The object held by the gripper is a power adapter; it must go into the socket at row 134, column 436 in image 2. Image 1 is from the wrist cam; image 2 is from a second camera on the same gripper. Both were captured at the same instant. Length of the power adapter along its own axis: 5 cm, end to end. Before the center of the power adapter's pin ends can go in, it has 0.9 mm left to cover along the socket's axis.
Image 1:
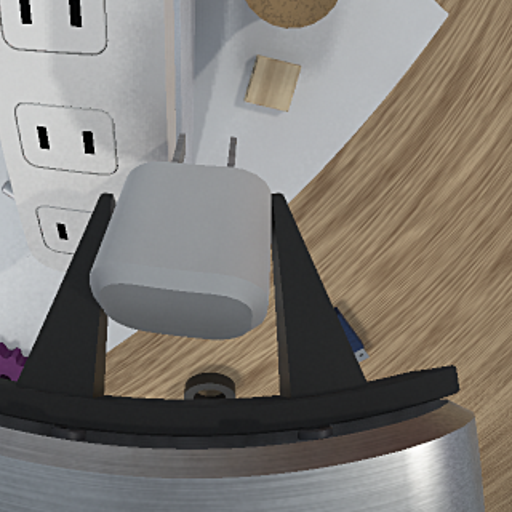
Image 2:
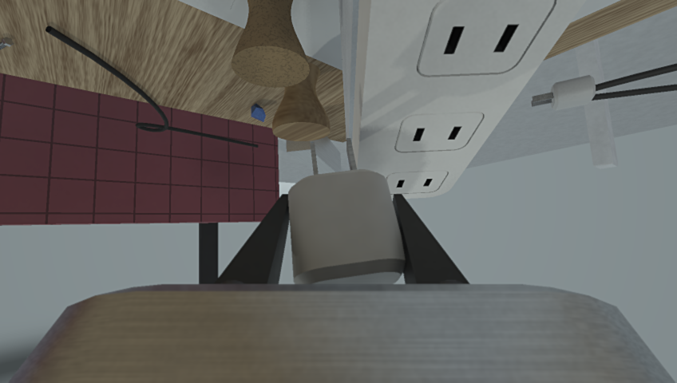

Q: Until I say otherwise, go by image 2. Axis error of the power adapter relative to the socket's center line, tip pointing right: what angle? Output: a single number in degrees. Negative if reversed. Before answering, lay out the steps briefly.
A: Tip at (330, 145)
30 mm back along its center line: (342, 221)
If it were straight, that would be at (334, 224)
The difference has a component of 9.5 px right
At about 3.17 px/mm, that's 9.5 / 3.17 = 3.0 mm
Its rear end leans asin(3.0 / 30) = 6° that way, so its tip points left
Answer: -6
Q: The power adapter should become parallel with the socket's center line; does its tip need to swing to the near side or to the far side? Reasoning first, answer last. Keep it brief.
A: Tip at (330, 145)
30 mm back along its center line: (342, 221)
If it were straight, that would be at (334, 224)
The difference has a component of 2.2 px to the near side
At about 1.26 px/mm, that's 2.2 / 1.26 = 1.7 mm
Its rear end leans asin(1.7 / 30) = 3° that way, so its tip points to the far side
Answer: Near side
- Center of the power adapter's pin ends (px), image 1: (208, 144)
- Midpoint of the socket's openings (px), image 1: (65, 140)
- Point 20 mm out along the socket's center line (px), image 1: (41, 187)
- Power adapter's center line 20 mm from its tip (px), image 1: (197, 200)
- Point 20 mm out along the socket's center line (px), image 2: (448, 184)
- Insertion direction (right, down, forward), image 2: [-0.05, -0.90, 0.42]
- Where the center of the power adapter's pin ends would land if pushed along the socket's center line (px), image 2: (330, 143)
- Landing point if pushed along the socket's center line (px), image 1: (208, 141)
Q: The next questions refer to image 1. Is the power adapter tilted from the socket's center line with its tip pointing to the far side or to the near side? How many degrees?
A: Near side, 6°
